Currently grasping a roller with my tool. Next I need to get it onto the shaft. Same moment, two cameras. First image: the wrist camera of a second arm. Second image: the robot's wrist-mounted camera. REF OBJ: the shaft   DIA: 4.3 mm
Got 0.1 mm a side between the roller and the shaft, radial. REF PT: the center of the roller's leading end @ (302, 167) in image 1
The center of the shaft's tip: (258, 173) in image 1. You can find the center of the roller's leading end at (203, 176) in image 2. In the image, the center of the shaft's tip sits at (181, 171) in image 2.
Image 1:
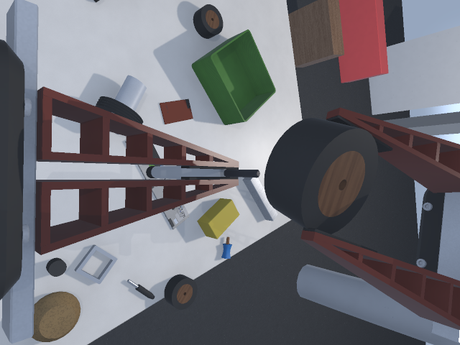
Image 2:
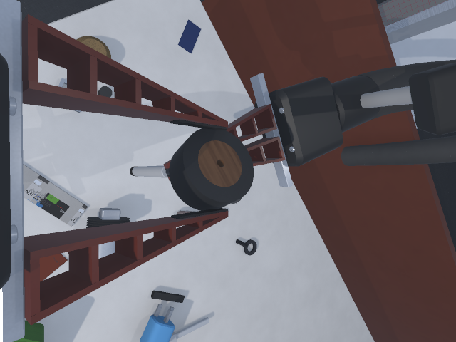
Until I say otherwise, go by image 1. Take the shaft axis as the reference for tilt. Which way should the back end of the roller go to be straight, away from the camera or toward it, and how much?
Away from the camera, 7 degrees.
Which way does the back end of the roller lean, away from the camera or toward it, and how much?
Toward the camera, 7 degrees.
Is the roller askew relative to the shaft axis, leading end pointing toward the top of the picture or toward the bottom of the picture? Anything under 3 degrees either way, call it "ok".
up
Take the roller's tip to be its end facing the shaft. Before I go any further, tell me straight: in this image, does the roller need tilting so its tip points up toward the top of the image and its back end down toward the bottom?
No
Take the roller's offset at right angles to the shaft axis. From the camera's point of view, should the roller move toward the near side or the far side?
Toward the far side.
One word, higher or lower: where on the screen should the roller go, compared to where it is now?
lower
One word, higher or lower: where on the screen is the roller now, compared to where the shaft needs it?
higher
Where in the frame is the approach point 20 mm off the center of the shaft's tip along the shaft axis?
(290, 174)
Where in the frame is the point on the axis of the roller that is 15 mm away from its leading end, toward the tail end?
(329, 179)
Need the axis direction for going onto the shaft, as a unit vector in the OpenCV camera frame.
[-0.67, -0.01, 0.74]
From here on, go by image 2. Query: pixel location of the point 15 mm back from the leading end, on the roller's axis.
(215, 167)
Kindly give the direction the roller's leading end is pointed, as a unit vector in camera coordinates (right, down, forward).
[-0.51, 0.34, 0.79]
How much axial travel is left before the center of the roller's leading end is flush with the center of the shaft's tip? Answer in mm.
26.9 mm
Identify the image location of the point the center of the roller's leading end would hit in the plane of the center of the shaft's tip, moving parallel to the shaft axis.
(184, 175)
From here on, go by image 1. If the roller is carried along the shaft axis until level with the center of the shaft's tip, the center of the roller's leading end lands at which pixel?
(257, 167)
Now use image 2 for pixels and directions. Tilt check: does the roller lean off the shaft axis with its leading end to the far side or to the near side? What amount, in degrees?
1 degree to the far side
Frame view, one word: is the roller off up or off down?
down
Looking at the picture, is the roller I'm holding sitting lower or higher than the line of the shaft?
lower
